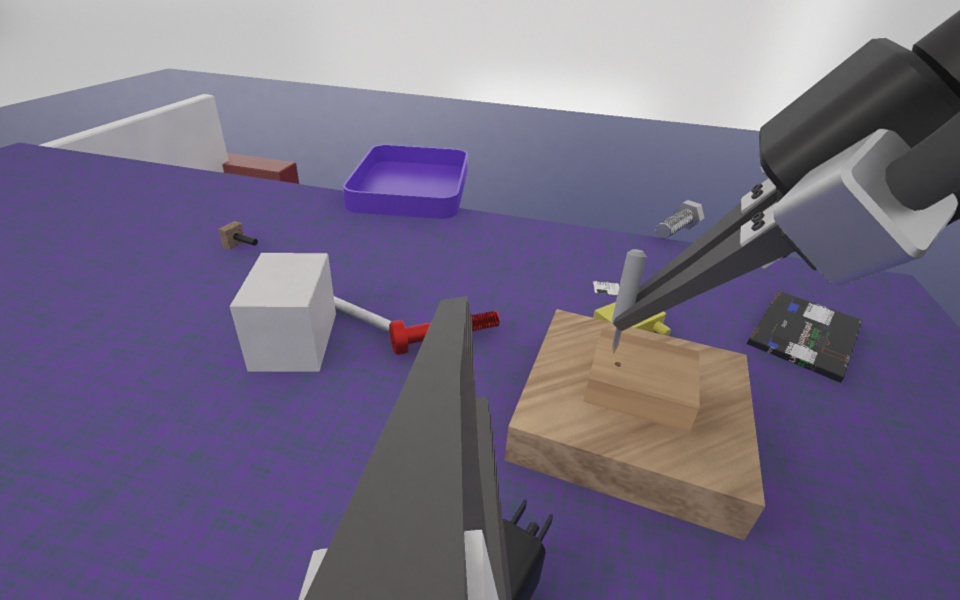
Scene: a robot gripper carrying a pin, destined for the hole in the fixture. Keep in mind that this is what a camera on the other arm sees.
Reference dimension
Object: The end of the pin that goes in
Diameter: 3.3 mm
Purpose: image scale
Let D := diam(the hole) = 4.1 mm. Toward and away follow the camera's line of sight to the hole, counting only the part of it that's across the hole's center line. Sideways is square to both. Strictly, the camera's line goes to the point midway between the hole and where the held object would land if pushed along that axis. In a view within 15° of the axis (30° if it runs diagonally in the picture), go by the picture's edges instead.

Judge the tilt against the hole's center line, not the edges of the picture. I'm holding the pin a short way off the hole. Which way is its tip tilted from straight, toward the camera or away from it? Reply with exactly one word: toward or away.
toward
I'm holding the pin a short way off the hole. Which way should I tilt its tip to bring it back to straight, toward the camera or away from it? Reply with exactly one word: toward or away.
away
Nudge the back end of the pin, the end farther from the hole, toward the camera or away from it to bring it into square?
Toward the camera
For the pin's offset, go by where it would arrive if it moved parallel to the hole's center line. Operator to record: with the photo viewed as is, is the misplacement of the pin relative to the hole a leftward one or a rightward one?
Leftward
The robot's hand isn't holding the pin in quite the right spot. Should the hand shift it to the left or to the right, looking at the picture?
It should shift it to the right.
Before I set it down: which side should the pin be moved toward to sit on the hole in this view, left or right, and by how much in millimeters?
Right, 4 millimeters
